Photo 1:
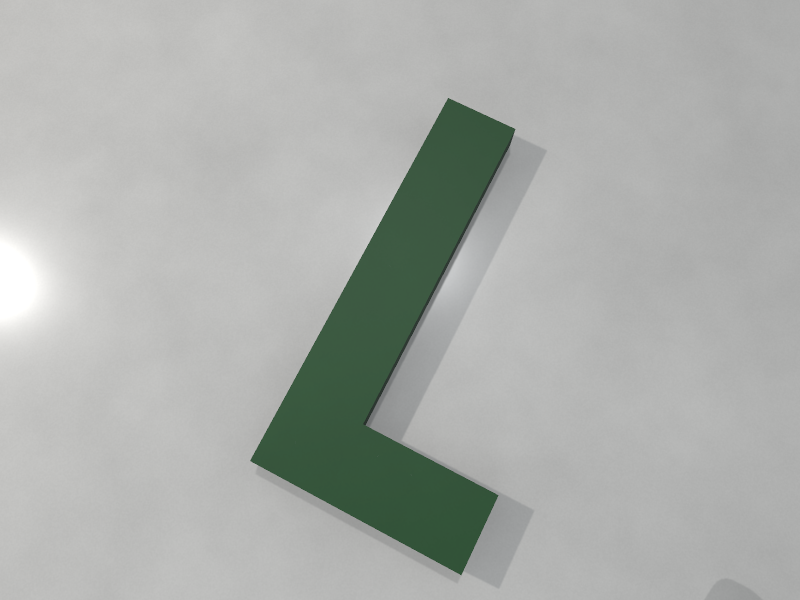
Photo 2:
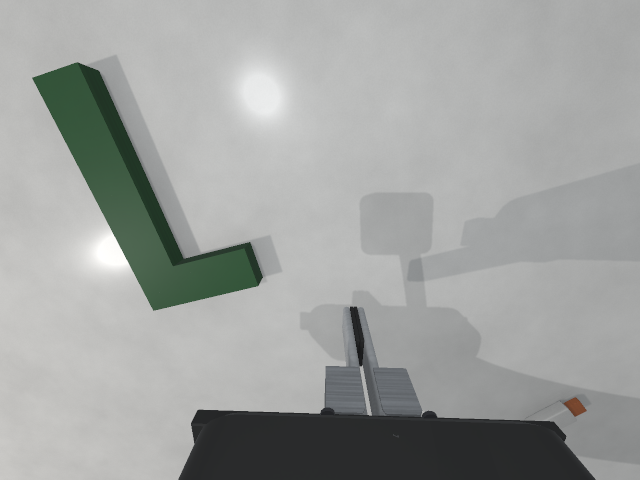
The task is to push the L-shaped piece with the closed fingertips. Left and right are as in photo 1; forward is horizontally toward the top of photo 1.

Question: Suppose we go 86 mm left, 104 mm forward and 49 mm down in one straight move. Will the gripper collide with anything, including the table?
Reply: Yes
